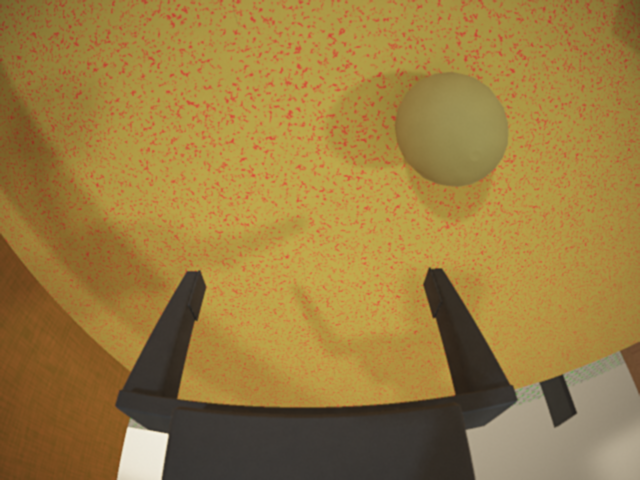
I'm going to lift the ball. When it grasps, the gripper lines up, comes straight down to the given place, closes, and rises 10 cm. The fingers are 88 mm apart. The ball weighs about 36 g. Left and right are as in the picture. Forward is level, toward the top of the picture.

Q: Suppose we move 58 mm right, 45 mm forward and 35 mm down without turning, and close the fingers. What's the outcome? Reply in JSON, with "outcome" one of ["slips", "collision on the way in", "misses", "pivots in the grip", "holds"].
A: {"outcome": "holds"}

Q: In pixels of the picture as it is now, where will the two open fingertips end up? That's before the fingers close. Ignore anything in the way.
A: (350, 128) and (537, 144)

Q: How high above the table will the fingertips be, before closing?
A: 29 mm

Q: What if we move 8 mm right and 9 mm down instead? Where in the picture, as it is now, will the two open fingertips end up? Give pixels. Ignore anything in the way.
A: (228, 261) and (438, 258)

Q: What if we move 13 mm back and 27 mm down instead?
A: (223, 254) and (405, 252)
